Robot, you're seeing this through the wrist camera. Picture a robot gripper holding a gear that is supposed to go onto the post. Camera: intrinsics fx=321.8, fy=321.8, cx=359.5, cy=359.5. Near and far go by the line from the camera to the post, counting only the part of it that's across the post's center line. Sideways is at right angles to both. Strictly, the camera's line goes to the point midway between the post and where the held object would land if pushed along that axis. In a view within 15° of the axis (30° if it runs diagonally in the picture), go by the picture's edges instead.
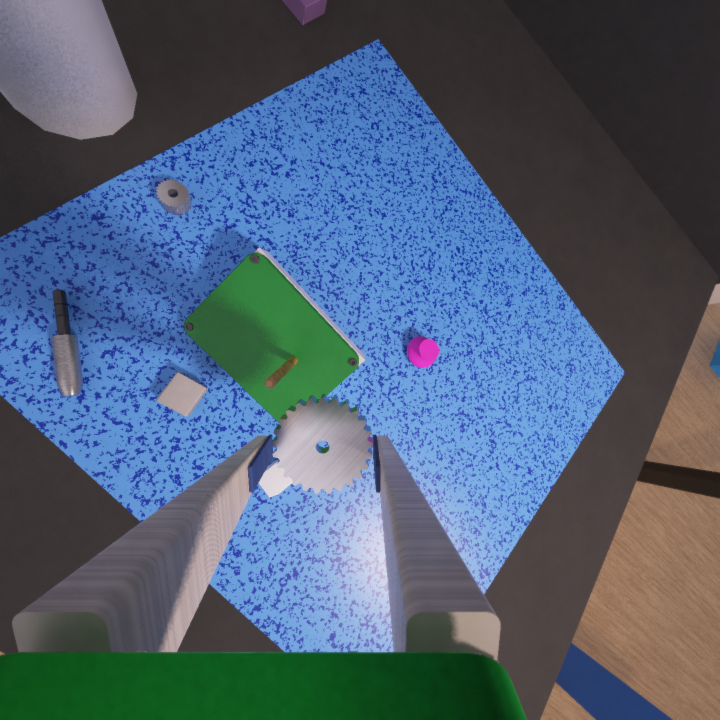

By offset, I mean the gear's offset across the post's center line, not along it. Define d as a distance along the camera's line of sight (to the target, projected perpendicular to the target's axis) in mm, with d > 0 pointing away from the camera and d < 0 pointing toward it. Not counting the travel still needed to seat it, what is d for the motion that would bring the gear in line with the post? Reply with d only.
-11
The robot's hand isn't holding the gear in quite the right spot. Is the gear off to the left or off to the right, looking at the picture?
It's off to the right.
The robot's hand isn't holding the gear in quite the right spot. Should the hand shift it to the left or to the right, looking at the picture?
It should shift it to the left.
